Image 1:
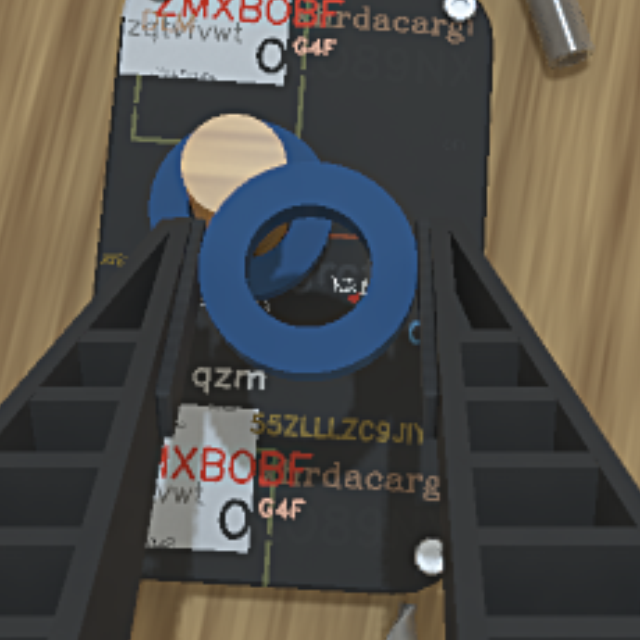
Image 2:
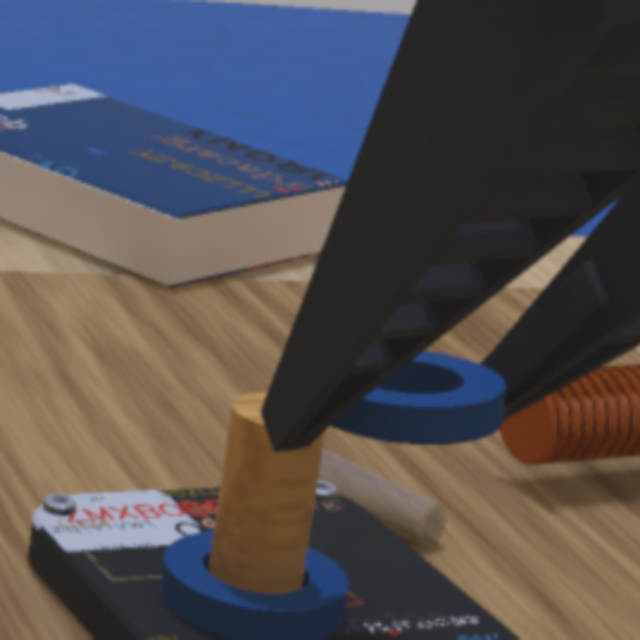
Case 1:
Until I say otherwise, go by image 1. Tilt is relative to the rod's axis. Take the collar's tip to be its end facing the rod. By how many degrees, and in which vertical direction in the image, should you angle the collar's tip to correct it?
5° up
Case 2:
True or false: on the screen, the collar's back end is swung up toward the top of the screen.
True
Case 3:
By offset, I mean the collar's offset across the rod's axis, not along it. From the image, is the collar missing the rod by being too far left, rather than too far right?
No
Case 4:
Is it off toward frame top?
No
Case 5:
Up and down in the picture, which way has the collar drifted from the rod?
Down
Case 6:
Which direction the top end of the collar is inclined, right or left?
It is inclined to the left.
